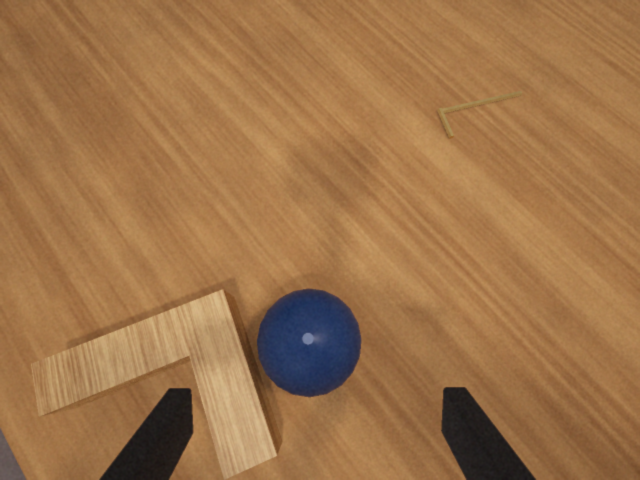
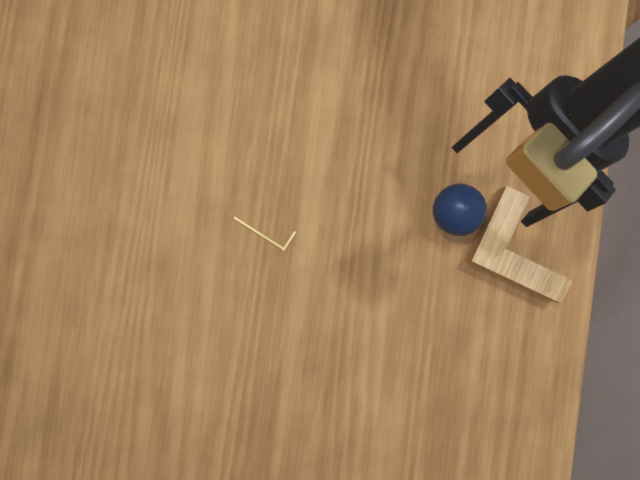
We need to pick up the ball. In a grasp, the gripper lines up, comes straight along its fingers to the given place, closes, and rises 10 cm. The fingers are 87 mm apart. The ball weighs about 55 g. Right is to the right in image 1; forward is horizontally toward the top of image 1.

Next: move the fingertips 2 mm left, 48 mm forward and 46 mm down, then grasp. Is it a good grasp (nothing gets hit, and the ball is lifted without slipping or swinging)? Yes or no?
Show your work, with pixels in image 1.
Open fingertips: (230, 293) and (398, 293)
Their height above the table: 44 mm
Way in: clear.
The fingers overlap it by 16 mm from their tips.
They meet a corner or a slope.
That's too steep for friction to hold.
Answer: No

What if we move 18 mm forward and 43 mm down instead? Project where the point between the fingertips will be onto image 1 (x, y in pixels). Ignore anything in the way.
(317, 354)

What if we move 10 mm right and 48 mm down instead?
(338, 392)

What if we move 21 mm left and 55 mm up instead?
(217, 448)
